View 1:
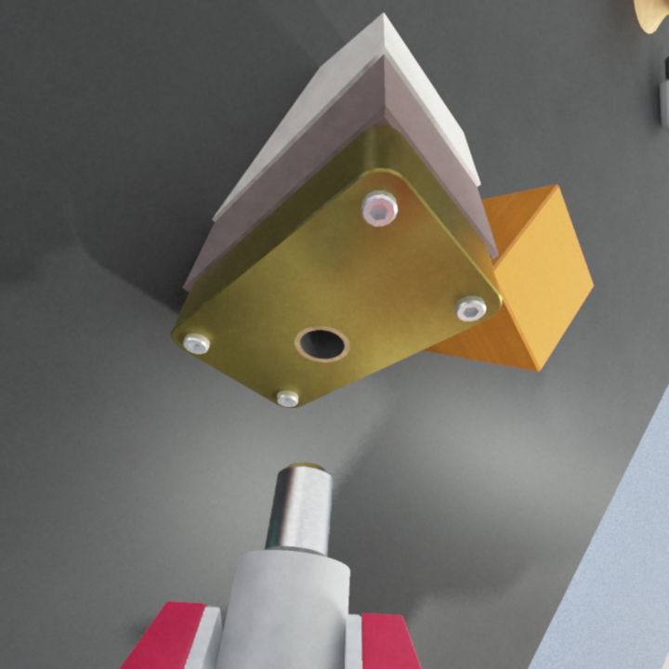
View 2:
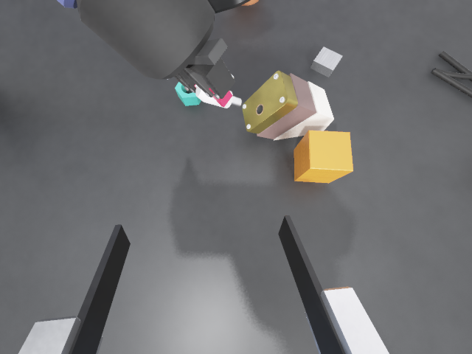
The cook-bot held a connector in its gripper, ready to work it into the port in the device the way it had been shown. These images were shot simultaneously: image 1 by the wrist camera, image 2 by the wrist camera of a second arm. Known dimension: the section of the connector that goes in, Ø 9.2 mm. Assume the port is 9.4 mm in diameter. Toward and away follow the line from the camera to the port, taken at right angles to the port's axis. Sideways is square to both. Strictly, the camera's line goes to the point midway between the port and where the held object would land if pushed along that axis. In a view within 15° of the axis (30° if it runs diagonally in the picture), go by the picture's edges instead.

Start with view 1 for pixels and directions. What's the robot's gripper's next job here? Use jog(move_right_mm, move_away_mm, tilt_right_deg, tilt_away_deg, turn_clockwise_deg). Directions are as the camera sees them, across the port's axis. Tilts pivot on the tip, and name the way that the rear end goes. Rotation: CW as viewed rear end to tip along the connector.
jog(0.0, 0.0, 0, 0, 0)
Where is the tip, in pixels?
(306, 470)
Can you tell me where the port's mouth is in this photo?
(322, 344)
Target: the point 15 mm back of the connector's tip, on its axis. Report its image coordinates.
(293, 573)
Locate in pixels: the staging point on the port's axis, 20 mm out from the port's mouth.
(311, 430)
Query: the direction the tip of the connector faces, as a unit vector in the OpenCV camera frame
[0.08, -0.74, 0.67]
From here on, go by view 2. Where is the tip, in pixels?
(239, 103)
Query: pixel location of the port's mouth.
(259, 109)
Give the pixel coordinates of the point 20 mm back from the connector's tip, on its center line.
(222, 97)
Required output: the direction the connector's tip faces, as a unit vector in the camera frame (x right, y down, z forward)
[0.82, 0.02, 0.58]
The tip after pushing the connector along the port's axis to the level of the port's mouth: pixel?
(259, 109)
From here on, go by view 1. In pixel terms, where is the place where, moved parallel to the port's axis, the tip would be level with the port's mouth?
(322, 345)
